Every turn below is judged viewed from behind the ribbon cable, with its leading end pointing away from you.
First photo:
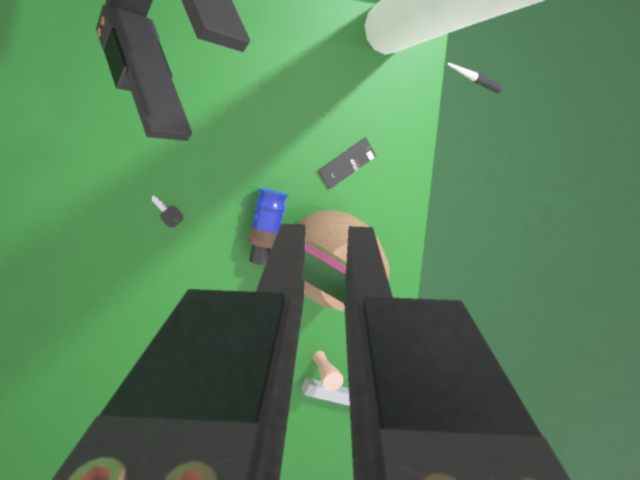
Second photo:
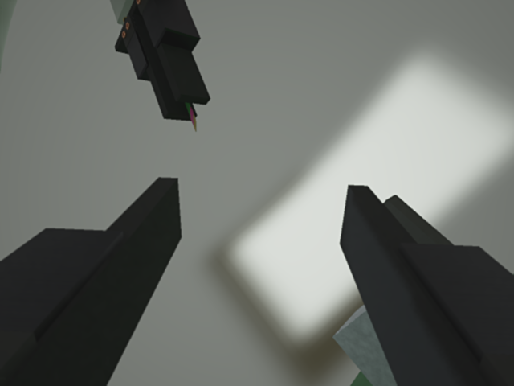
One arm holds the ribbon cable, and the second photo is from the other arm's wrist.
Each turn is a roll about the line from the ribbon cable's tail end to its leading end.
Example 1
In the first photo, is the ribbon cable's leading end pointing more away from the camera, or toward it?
Away

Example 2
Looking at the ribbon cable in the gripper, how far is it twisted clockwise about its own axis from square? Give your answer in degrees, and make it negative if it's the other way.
31
